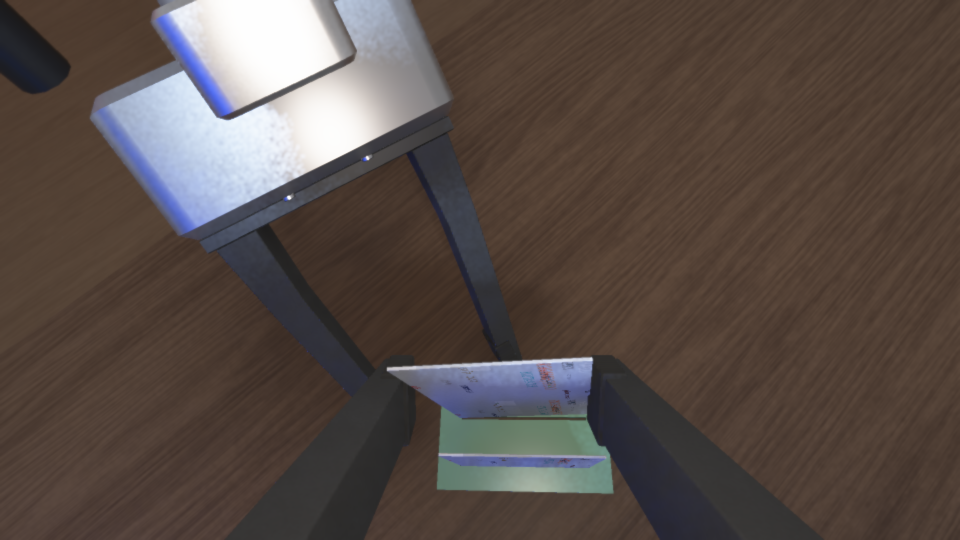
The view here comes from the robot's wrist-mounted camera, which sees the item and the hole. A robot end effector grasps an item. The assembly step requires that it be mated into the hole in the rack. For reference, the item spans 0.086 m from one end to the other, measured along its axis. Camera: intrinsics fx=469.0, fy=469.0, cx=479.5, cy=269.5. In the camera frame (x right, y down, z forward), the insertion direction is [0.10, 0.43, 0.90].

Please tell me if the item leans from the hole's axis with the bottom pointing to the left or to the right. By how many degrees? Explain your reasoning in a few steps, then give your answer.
Bottom at (522, 415)
50 mm back along its center line: (505, 391)
If it were straight, that would be at (519, 391)
The difference has a component of 13.8 px to the left
At about 3.07 px/mm, that's 13.8 / 3.07 = 4.5 mm
Its upper end leans asin(4.5 / 50) = 5° that way, so its bottom points to the right
Answer: Right, 5 deg
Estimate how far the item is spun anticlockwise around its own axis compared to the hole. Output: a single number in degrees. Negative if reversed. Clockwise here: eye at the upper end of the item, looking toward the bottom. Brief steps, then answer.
Across its bottom, its midline runs from (463, 416) to (584, 413)
Matched to the hole, that would run from (463, 415) to (584, 414)
So it's rolled about 1° anticlockwise
Answer: 1
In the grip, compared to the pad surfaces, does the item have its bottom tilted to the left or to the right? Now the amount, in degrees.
Right, 11 deg
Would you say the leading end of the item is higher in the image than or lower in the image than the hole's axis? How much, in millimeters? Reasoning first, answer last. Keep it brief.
Bottom at (522, 415), hole at (522, 418)
Gap along the axis ≈ 9.2 mm
Pushed straight in, it lands at (523, 418)
Its miss has a component of 0.0 px toward the top of the picture
Scale that way ≈ 2.37 px/mm
Offset = 0.0 / 2.37 = 0.0 mm
Answer: 0.0 mm
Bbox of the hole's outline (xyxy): [463, 416, 583, 420]
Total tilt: 5 deg
